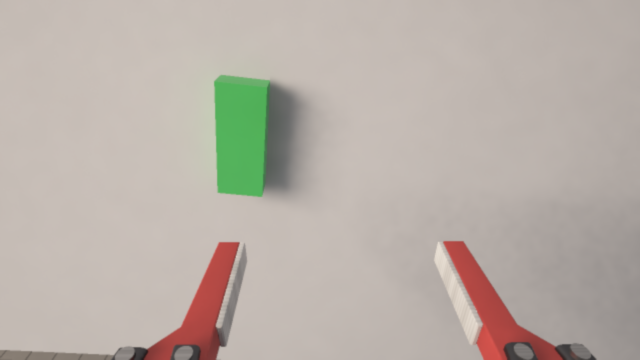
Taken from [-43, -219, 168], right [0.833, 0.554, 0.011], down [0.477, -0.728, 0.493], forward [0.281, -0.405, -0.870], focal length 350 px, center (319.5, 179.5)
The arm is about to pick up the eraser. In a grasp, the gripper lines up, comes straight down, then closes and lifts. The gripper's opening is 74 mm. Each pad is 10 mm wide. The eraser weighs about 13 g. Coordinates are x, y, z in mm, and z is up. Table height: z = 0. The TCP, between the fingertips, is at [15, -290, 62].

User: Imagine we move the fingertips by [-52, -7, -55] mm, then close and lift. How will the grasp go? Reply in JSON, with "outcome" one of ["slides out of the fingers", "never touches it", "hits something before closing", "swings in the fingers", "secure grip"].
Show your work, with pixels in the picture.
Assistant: Open fingertips: [165, 141] and [315, 141]
Their height above the table: 7 mm
Way in: clear.
The fingers overlap it by 5 mm from their tips.
Width at the pads: 23 mm
Once gripped, the pads press on it about 5° from head-on.
Weight: about 13 g
Center of mass: [242, 139], 1 mm horizontally from the middle of where it's gripped
The pads can hold that.
Answer: {"outcome": "secure grip"}
